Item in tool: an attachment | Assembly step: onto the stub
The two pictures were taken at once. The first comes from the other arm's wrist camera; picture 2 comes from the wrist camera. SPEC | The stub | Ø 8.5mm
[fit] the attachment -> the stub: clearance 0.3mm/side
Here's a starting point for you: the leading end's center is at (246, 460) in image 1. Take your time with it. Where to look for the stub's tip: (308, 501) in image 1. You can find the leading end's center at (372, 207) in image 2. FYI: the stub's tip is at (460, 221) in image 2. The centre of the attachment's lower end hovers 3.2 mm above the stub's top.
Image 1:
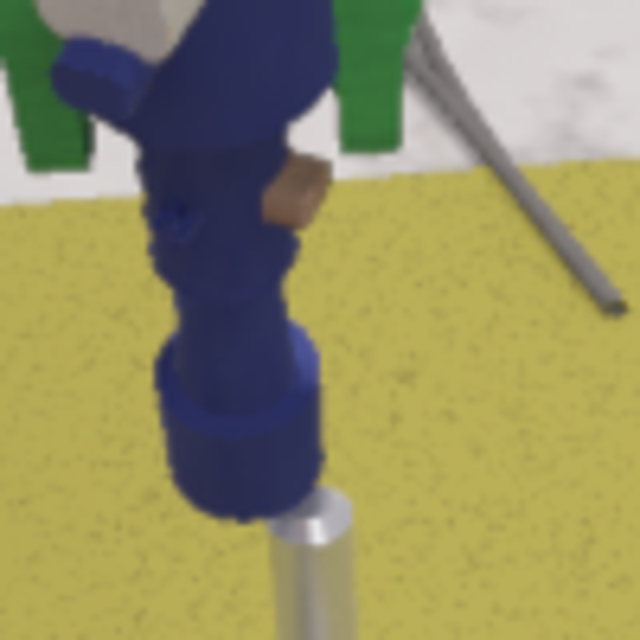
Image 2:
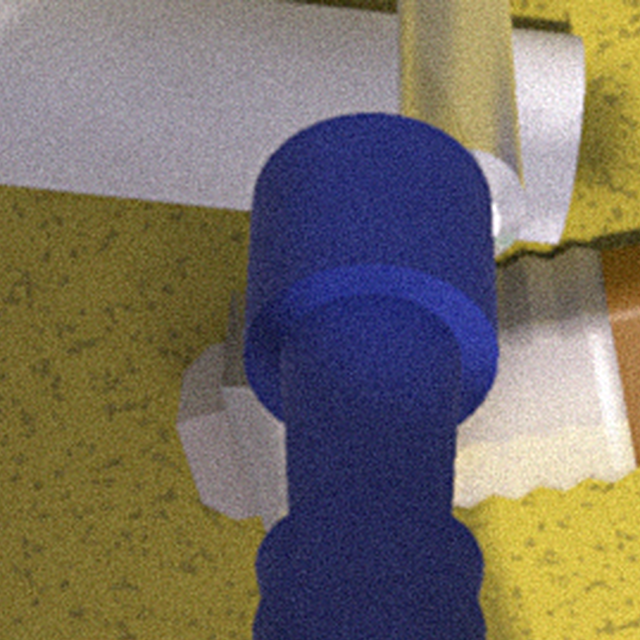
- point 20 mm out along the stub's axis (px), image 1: (297, 334)
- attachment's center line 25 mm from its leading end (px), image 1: (228, 284)
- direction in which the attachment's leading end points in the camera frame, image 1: [0.00, 0.48, 0.87]
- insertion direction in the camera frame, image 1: [0.02, 0.66, 0.75]
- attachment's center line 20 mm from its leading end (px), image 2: (370, 439)
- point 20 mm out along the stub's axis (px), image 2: (467, 391)
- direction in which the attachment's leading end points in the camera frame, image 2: [-0.01, -0.79, 0.61]
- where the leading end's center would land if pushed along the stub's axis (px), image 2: (373, 182)
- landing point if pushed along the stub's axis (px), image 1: (249, 485)
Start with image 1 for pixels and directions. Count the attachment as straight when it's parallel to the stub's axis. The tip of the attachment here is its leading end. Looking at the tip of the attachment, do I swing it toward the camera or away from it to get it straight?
Toward
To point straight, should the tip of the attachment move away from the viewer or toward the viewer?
toward
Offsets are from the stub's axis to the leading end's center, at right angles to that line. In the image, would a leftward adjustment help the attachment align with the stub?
No
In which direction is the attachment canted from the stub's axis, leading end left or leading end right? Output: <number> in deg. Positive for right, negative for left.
0
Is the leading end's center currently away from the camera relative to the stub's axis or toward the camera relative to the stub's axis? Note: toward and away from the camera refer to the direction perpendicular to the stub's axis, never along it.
away
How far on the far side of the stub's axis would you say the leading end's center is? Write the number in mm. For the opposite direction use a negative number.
+2.9
